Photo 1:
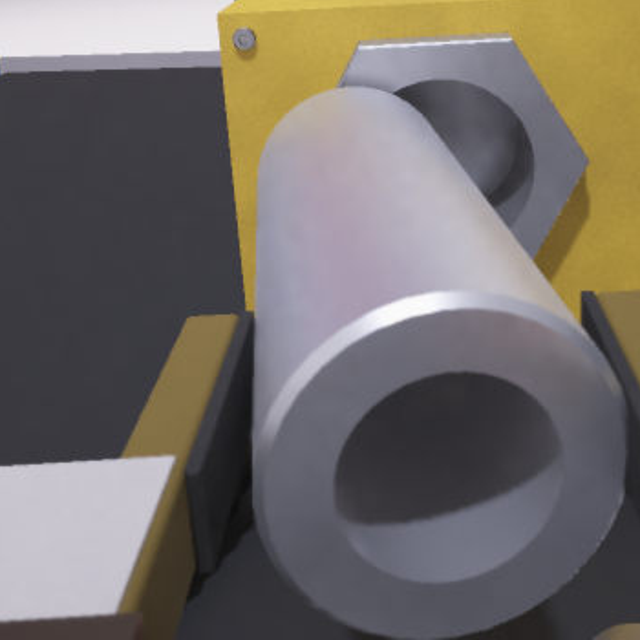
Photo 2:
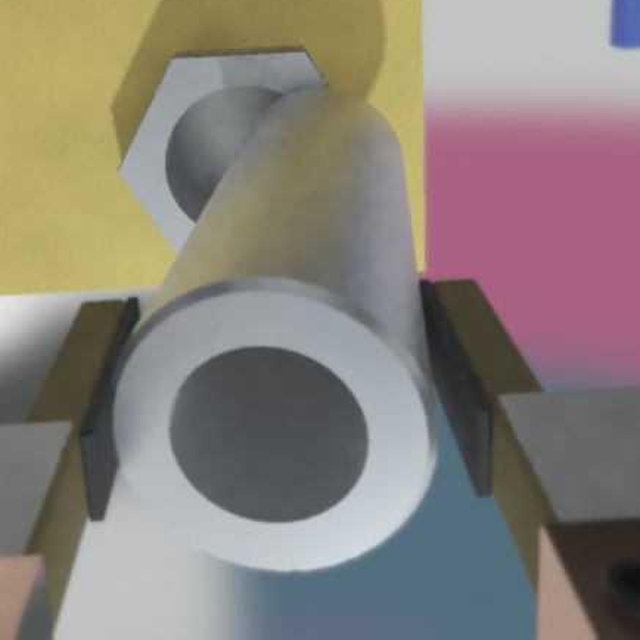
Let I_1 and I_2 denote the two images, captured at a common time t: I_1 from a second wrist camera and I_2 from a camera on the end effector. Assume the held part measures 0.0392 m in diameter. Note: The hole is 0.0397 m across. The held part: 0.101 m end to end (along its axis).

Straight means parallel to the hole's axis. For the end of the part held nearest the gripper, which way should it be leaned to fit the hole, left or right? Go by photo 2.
right
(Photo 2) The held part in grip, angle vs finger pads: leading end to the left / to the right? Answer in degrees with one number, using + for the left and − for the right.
-8
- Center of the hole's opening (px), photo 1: [441, 170]
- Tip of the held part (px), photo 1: [353, 179]
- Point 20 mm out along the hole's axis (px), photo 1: [446, 202]
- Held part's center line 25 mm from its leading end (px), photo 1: [366, 220]
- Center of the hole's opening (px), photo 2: [245, 164]
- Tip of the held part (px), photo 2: [322, 167]
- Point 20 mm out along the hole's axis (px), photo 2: [244, 191]
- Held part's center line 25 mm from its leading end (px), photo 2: [314, 203]
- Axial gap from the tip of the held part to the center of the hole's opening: 4 mm
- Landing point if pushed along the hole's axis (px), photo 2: [320, 162]
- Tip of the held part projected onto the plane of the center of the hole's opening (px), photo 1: [353, 173]
